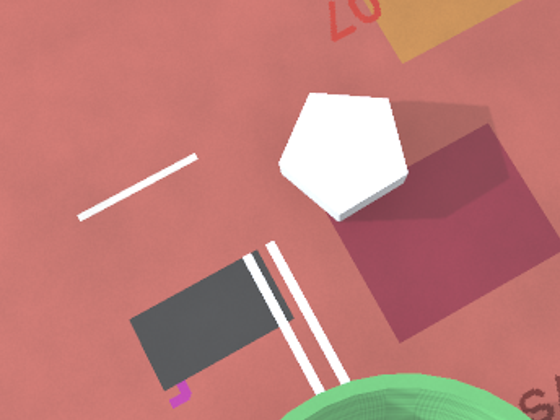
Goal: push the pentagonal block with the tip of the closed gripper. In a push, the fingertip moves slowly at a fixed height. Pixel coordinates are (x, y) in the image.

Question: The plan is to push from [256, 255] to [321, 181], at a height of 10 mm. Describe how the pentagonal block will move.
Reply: It slides along with almost no turn.
